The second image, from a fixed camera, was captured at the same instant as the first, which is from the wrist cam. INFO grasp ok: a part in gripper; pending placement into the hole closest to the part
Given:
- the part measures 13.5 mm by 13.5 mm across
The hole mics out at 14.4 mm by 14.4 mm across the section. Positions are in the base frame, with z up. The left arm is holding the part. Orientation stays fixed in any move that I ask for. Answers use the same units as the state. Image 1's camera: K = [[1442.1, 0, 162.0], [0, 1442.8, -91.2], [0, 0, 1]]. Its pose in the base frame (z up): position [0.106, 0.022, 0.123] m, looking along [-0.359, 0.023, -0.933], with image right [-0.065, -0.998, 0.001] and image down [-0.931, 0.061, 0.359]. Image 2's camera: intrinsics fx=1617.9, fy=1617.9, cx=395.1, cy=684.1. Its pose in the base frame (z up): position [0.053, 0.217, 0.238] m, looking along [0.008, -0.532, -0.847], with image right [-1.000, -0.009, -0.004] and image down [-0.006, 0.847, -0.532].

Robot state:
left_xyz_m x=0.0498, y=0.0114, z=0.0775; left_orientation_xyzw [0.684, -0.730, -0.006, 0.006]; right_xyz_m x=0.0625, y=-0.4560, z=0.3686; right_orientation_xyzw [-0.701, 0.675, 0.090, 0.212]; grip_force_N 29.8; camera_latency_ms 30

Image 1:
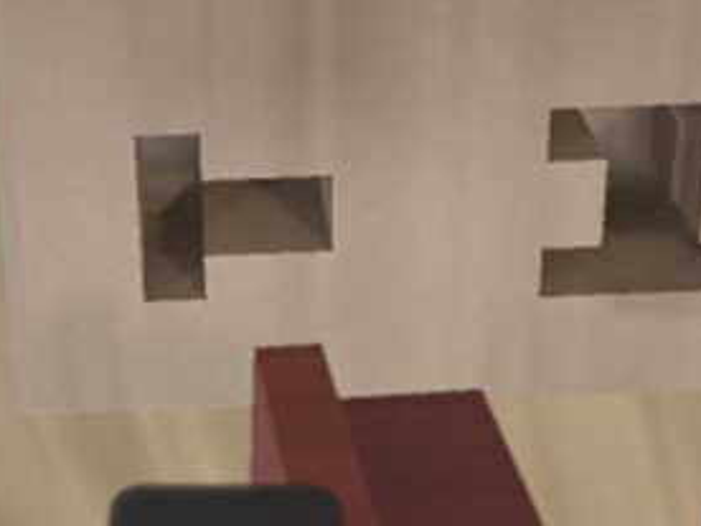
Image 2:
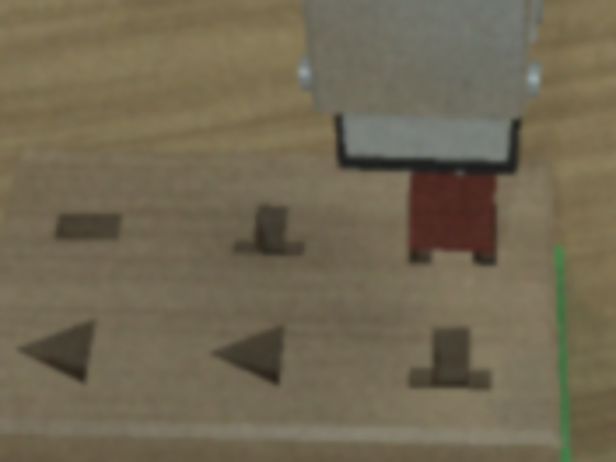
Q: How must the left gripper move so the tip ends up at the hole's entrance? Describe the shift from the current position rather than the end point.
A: x=-0.0002, y=0.0064, z=-0.0238
